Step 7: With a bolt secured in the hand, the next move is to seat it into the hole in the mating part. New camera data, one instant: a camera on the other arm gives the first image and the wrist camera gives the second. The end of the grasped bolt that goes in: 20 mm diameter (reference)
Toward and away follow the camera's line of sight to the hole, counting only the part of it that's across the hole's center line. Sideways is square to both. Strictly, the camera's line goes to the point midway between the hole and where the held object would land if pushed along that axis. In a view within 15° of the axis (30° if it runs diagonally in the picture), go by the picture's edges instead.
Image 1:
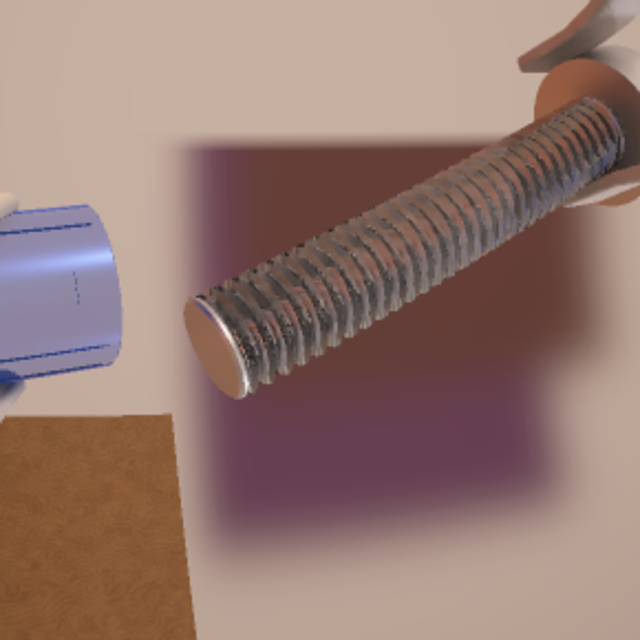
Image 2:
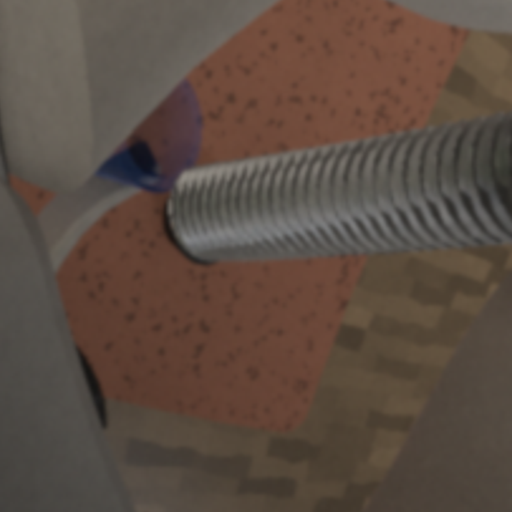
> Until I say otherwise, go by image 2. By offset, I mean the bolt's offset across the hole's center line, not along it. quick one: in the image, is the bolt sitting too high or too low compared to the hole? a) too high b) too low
b
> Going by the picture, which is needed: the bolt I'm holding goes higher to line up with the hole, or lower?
higher
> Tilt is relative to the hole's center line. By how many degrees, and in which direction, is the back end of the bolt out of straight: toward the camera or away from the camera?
11.8°, toward the camera
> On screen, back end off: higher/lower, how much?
Higher, 10.6°
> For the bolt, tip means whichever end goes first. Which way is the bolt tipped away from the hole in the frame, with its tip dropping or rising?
dropping
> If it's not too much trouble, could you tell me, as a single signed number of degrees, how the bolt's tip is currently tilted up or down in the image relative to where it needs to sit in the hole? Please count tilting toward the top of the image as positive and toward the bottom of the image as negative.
-10.6°
